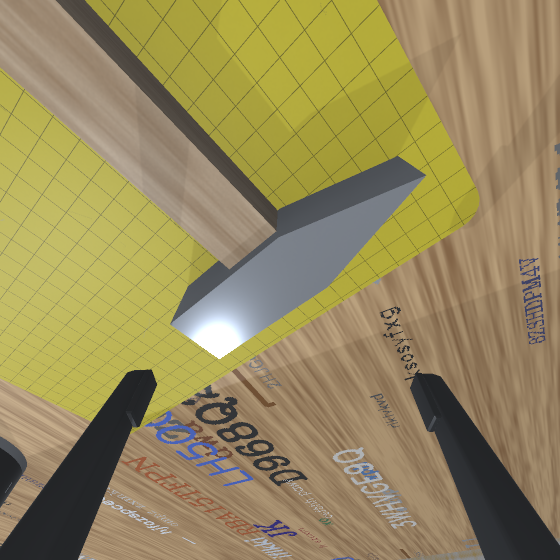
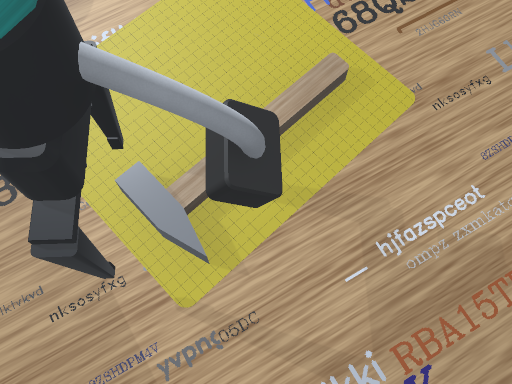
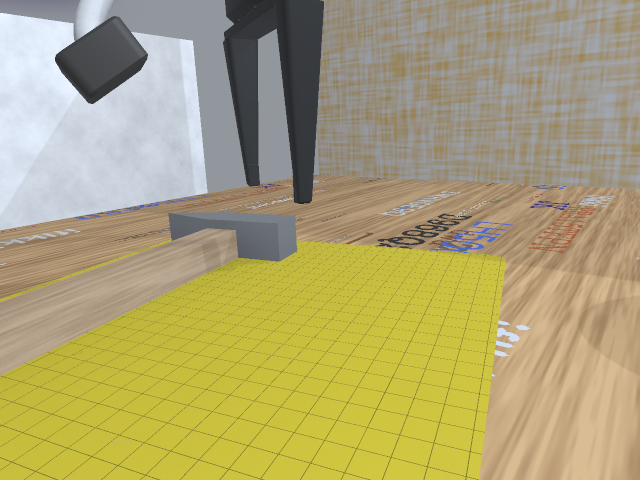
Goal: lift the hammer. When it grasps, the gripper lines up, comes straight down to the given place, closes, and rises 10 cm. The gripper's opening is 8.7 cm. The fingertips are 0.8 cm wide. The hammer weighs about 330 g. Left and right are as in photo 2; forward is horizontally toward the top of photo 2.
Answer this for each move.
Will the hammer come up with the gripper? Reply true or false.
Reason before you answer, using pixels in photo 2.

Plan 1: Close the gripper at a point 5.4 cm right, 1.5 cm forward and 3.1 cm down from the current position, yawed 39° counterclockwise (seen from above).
Open fingertips: [161, 161] and [232, 242]
Their height above the table: 0.4 cm
Way in: clear.
The fingers overlap it by 1.3 cm from their tips.
Width at the pads: 2.1 cm
Once gripped, the pads press on it head-on.
Weight: about 330 g
Center of mass: [173, 199], 1.4 cm horizontally from the middle of where it's gripped
The pads can hold that.
Answer: true
